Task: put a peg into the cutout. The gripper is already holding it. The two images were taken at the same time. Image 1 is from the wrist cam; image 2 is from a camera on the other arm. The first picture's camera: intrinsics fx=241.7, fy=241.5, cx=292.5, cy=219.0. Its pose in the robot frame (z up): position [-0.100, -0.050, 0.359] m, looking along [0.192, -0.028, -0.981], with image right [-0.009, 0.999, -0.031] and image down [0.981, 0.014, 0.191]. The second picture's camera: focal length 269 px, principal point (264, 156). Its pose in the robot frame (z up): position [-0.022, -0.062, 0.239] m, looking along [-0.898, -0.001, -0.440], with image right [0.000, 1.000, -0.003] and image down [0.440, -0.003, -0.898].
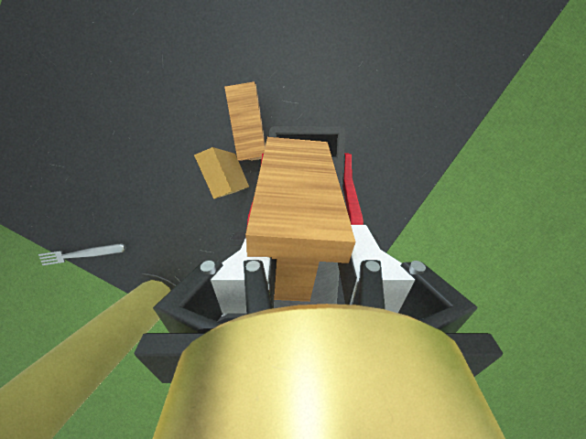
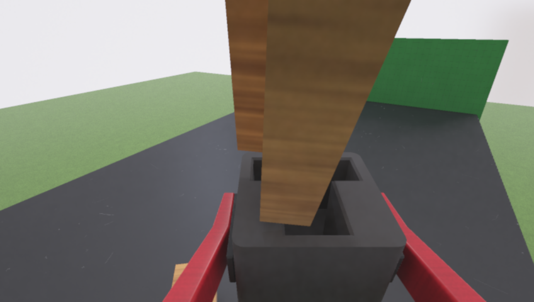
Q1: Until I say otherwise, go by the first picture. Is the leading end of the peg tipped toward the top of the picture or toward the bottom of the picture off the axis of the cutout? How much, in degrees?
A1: 22 degrees up
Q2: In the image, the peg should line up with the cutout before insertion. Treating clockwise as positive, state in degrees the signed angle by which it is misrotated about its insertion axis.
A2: +5°
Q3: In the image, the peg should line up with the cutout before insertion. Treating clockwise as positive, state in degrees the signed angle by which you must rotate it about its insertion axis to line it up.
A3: -5°
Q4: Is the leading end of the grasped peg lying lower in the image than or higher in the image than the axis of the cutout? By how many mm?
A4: 0.2 mm lower
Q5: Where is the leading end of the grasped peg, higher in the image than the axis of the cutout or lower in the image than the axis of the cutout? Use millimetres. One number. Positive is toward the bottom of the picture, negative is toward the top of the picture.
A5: 0.2
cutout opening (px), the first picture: (306, 165)
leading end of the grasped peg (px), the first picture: (294, 166)
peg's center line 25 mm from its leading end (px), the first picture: (295, 186)
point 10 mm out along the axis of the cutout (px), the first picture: (306, 166)
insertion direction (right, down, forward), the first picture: [0.03, -0.30, 0.95]
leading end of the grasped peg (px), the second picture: (287, 172)
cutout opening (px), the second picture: (308, 189)
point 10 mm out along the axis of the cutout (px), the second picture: (310, 166)
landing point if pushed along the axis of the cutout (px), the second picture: (286, 189)
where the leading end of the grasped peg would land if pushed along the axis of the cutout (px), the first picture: (295, 165)
